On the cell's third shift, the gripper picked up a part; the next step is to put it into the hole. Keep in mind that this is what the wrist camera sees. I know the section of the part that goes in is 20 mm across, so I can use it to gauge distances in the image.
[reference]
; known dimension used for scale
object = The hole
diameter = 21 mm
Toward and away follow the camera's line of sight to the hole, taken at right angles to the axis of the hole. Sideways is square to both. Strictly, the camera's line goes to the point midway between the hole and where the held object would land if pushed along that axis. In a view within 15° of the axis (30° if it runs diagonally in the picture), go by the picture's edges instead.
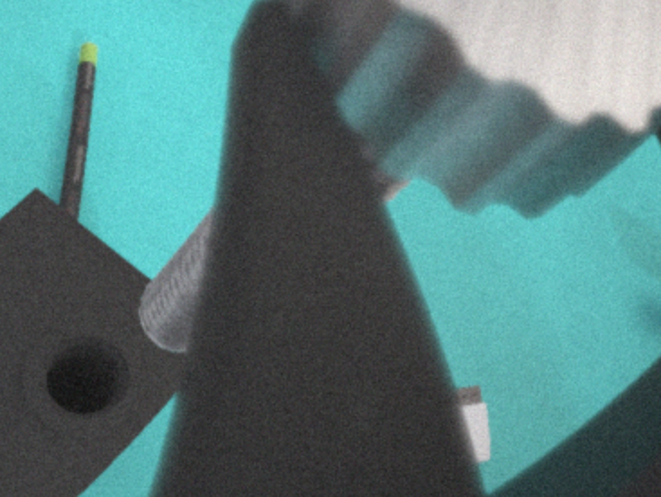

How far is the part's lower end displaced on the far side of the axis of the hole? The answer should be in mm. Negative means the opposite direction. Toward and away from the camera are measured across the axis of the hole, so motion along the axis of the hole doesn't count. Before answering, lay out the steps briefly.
Tip at (179,312), hole at (85,376)
Gap along the axis ≈ 45.1 mm
Pushed straight in, it lands at (135,367)
Its miss has a component of 35.0 px farther from the camera
Scale that way ≈ 3.42 px/mm
Offset = 35.0 / 3.42 = 10.2 mm
Answer: 10.2
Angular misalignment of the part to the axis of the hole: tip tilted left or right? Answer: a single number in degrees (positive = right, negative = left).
-4
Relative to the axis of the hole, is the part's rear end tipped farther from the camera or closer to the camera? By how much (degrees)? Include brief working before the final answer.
Tip at (179,312)
50 mm back along its center line: (267,228)
If it were straight, that would be at (256,202)
The difference has a component of 16.7 px closer to the camera
At about 5.04 px/mm, that's 16.7 / 5.04 = 3.3 mm
Its rear end leans asin(3.3 / 50) = 4° that way, so its tip points farther from the camera
Answer: 4° closer
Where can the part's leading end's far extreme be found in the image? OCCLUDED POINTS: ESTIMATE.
(199,281)
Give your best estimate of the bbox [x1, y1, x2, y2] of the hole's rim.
[47, 342, 122, 412]
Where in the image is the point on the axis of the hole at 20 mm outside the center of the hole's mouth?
(98,356)
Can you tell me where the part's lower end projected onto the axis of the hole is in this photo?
(118,324)
